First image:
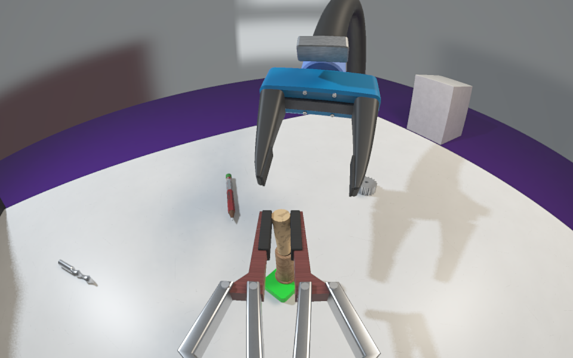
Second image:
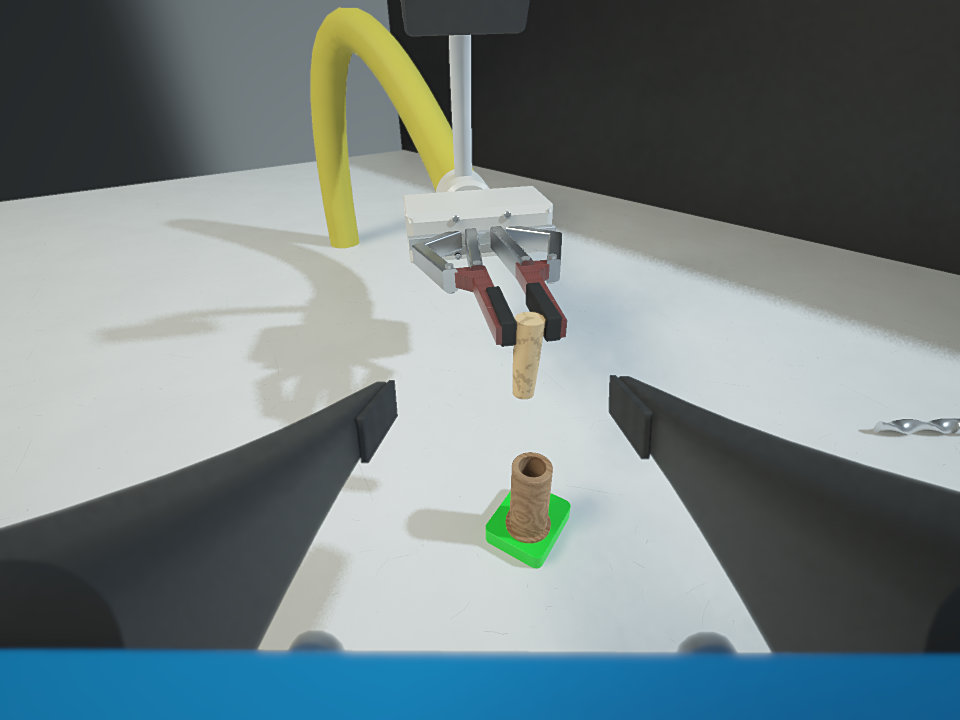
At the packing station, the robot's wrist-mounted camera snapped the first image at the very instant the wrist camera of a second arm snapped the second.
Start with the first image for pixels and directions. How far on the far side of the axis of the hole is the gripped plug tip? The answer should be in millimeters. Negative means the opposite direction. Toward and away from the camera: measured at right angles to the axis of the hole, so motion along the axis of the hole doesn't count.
-22.0

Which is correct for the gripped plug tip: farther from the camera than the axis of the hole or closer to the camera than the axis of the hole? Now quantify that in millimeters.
22.0 mm closer

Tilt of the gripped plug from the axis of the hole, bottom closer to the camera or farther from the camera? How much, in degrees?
1 degree farther

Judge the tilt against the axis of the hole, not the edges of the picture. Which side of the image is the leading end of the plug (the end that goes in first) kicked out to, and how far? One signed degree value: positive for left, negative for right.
-2°

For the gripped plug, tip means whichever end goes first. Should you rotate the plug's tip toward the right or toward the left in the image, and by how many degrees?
Toward the left, 2°
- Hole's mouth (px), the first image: [285, 250]
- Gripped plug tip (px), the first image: [284, 250]
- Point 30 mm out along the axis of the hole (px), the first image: [284, 229]
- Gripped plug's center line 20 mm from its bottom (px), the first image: [282, 234]
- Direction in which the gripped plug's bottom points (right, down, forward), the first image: [0.06, 0.82, 0.57]
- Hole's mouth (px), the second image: [532, 466]
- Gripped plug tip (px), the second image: [523, 393]
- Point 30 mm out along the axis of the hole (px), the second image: [535, 418]
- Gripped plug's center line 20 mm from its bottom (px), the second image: [526, 357]
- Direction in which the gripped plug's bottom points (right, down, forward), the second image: [-0.02, 0.84, 0.54]
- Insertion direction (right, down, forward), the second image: [0.01, 0.83, 0.55]
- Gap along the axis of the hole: 27.2 mm
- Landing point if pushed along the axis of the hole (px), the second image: [520, 434]
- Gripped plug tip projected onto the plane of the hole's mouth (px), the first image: [285, 269]
